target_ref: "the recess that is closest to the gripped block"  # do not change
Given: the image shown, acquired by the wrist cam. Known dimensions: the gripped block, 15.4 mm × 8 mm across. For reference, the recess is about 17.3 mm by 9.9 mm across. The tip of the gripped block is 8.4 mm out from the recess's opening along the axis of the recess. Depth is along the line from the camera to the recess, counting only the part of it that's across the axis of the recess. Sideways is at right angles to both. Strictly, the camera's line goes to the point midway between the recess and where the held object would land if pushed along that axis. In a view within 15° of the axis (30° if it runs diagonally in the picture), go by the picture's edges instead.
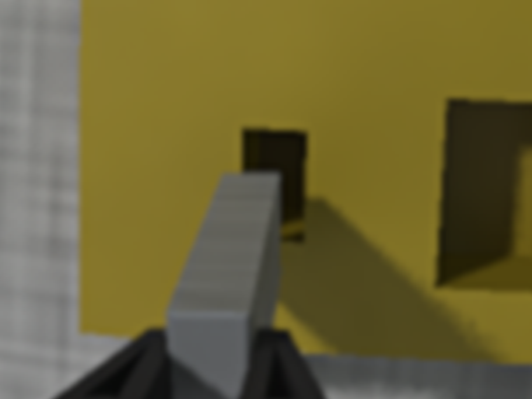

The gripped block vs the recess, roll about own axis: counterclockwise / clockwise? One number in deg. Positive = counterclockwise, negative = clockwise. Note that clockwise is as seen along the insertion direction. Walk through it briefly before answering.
Across its leading end, its midline runs from (224, 224) to (280, 224)
Matched to the recess, that would run from (224, 222) to (280, 225)
So it's rolled about 3° counterclockwise
So: 3
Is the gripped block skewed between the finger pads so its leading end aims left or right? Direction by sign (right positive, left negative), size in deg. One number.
0
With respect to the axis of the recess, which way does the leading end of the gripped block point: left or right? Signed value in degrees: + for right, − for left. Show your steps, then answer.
Leading end at (252, 224)
50 mm back along its center line: (218, 354)
If it were straight, that would be at (185, 347)
The difference has a component of 32.1 px right
At about 9.67 px/mm, that's 32.1 / 9.67 = 3.3 mm
Its back end leans asin(3.3 / 50) = 4° that way, so its leading end points left
So: -4
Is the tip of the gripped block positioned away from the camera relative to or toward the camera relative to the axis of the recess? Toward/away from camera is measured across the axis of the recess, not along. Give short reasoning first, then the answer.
Leading end at (252, 224), recess at (273, 185)
Gap along the axis ≈ 8.4 mm
Pushed straight in, it lands at (260, 209)
Its miss has a component of 27.7 px away from the camera
Scale that way ≈ 6.41 px/mm
Offset = 27.7 / 6.41 = 4.3 mm
So: Away
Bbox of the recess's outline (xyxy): [238, 126, 308, 243]
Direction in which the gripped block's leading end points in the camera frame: [-0.01, -0.12, 0.99]
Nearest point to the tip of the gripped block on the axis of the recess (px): (265, 198)
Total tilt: 4°
